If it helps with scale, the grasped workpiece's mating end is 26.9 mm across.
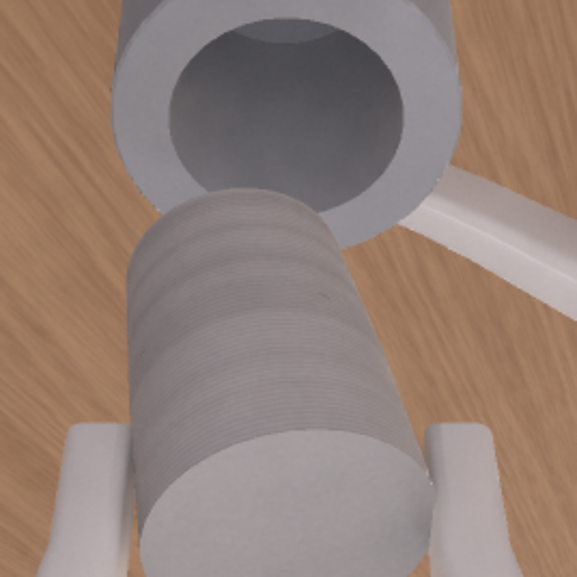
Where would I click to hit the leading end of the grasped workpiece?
x=234, y=277

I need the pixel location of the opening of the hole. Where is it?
x=286, y=123

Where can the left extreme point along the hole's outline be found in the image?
x=168, y=121

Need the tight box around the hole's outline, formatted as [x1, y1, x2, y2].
[169, 18, 403, 215]

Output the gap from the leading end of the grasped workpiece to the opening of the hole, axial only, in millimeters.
22.0

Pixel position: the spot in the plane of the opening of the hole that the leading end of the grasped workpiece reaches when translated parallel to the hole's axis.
x=237, y=156

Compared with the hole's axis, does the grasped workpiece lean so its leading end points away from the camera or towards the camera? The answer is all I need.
away

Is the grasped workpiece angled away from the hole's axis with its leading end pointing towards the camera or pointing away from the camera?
away

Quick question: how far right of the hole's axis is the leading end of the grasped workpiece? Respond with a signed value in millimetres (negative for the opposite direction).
-5.7

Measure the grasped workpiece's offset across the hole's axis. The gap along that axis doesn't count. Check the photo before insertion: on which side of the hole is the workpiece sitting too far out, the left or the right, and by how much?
The left, 5.7 mm

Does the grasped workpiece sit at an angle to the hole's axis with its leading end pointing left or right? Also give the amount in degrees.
9° left

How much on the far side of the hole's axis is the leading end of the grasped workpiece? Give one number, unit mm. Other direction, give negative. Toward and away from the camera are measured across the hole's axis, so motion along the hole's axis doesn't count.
4.9

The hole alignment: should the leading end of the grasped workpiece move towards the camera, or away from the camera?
towards
